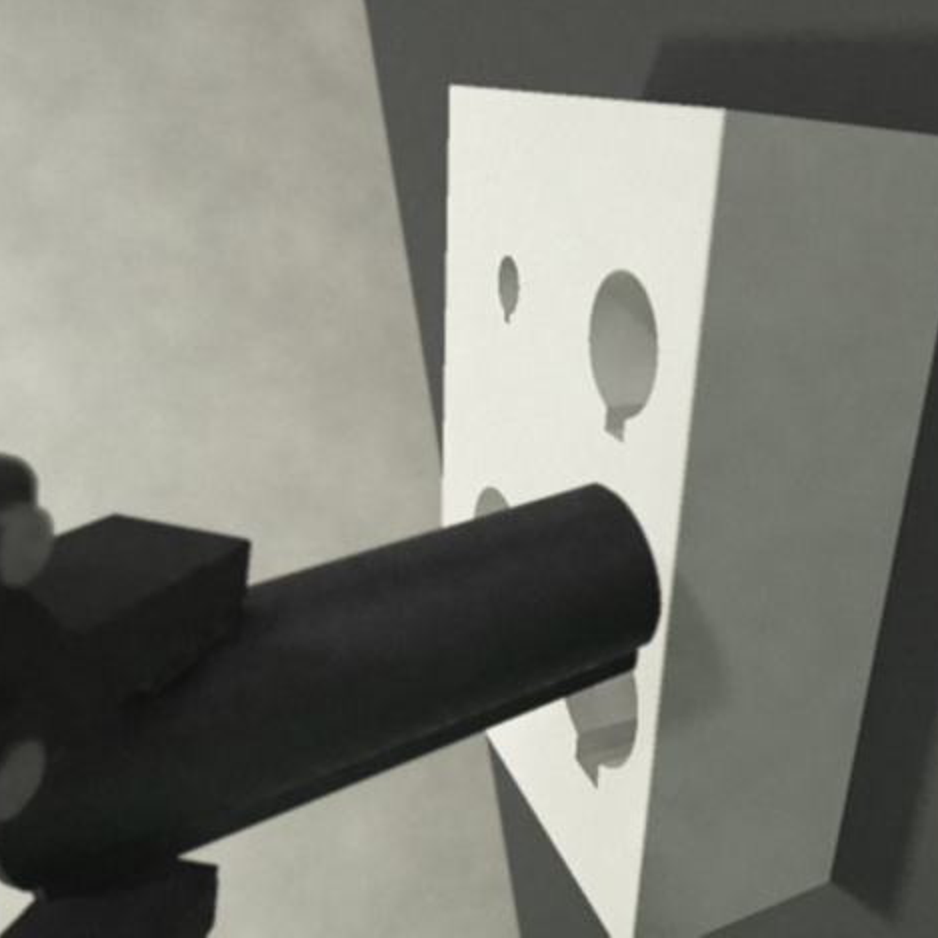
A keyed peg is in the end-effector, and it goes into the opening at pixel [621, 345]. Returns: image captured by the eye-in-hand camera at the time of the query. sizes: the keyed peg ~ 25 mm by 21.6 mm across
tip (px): [624, 561]
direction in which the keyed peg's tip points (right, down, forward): [0.85, -0.26, 0.46]
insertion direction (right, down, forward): [0.85, -0.09, 0.52]
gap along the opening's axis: 13 mm
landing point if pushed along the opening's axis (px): [710, 546]
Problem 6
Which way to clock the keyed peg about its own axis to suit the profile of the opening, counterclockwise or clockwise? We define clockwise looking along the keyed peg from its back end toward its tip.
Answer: clockwise
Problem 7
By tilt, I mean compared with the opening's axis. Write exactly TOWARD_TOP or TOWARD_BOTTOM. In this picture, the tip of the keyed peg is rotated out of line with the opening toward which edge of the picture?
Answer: TOWARD_TOP
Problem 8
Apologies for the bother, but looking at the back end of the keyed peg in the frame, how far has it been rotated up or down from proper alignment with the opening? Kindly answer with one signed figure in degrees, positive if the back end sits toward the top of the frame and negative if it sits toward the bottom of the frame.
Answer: -10°
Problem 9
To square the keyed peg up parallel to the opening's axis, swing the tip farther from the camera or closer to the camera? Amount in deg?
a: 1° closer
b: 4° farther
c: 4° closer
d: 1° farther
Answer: b
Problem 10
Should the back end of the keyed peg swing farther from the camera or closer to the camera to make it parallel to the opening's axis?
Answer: closer
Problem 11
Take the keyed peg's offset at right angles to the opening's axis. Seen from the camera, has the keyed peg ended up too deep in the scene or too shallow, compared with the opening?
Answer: Too shallow
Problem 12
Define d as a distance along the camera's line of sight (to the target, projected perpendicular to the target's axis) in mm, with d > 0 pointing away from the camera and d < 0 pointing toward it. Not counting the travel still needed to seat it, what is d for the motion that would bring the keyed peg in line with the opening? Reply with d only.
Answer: 20
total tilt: 10°
